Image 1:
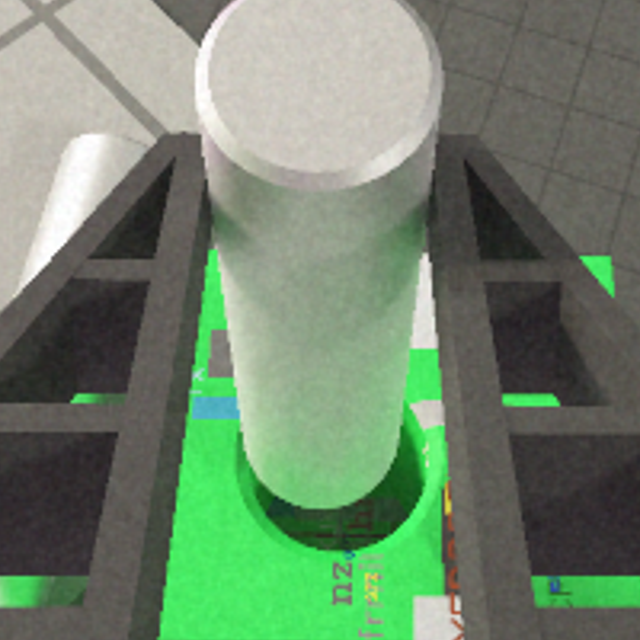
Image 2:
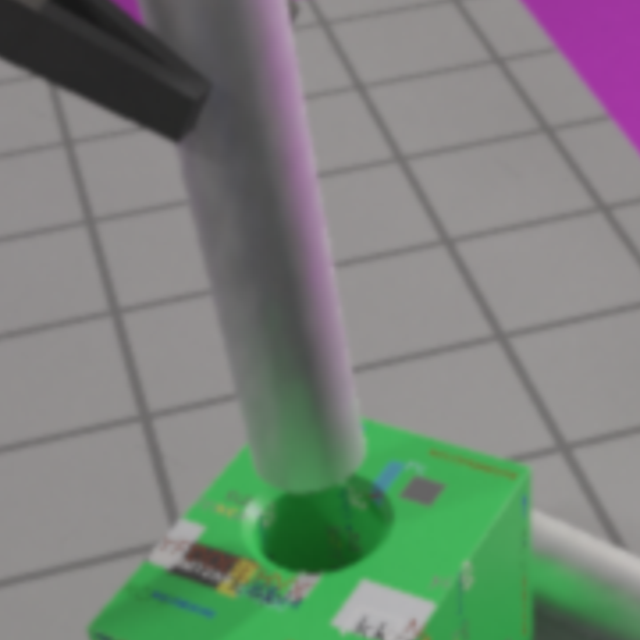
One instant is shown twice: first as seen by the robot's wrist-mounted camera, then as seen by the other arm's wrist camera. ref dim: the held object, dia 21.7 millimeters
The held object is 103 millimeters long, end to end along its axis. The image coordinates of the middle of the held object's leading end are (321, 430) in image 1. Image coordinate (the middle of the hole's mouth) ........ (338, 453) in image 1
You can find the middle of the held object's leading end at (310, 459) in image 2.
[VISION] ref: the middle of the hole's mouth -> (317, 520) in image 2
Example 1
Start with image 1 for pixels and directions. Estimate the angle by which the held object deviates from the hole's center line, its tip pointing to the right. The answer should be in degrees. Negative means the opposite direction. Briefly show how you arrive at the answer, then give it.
Tip at (321, 430)
50 mm back along its center line: (320, 297)
If it were straight, that would be at (322, 270)
The difference has a component of 1.5 px to the left
At about 8.77 px/mm, that's 1.5 / 8.77 = 0.2 mm
Its rear end leans asin(0.2 / 50) = 0° that way
=> 0
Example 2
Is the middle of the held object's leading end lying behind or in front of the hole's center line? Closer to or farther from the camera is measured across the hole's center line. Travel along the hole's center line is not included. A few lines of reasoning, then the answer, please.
Image 1: tip at (321, 430), hole at (338, 453)
Image 2: tip at (310, 459), hole at (317, 520)
Let g be the gap along the axis, d the offset away from image 1's camera, and s the offset to the right in image 1
s ≈ -2.5 mm
In image 1 it looks 3.0 mm out along the axis: 0.33 g + 0.94 d + 0.01 s = 3.0
In image 2 it looks 11.8 mm out along the axis: 0.73 g - 0.39 d - 0.55 s = 11.8
Solving: g = 13.5 mm, d = -1.5 mm
=> In front
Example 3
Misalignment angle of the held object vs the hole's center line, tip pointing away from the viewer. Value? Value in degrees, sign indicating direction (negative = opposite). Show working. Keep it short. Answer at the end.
Tip at (321, 430)
50 mm back along its center line: (320, 297)
If it were straight, that would be at (322, 270)
The difference has a component of 26.5 px toward the viewer
At about 8.2 px/mm, that's 26.5 / 8.2 = 3.2 mm
Its rear end leans asin(3.2 / 50) = 4° that way, so its tip points away from the viewer
=> 4
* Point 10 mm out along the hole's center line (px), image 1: (339, 428)
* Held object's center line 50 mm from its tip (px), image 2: (261, 228)
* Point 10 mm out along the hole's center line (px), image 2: (312, 482)
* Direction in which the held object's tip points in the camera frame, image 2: [0.09, 0.68, 0.72]
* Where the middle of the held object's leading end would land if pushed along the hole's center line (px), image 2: (317, 510)
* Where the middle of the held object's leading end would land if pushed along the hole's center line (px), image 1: (321, 463)
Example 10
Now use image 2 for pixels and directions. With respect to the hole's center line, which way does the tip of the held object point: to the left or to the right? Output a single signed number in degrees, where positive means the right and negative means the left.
3
